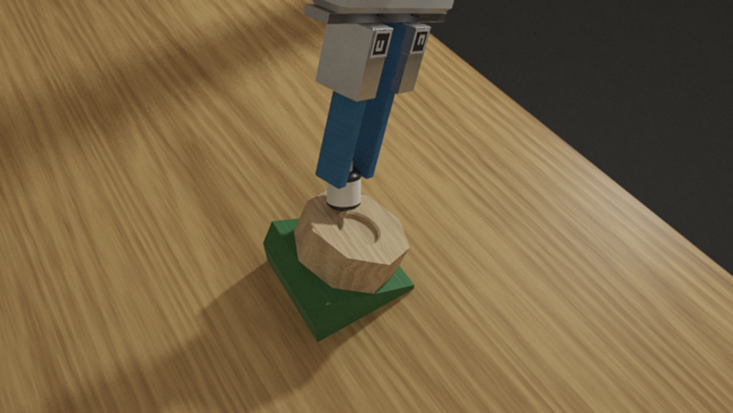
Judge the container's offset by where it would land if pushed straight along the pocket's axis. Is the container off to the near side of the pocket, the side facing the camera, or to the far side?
far
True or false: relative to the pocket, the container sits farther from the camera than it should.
True
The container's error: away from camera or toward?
Away from the camera.
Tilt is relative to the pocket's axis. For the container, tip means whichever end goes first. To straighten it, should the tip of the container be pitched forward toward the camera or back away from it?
The tip should be pitched back away from the camera.
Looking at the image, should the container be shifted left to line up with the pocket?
No
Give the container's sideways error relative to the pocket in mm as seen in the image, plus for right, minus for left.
-15.4 mm
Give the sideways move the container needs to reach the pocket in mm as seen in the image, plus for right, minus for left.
+15.4 mm
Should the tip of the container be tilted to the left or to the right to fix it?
The tip should be tilted to the left.
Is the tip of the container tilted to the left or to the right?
The tip is tilted to the right.
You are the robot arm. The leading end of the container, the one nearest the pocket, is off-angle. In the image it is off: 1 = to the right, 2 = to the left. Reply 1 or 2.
1
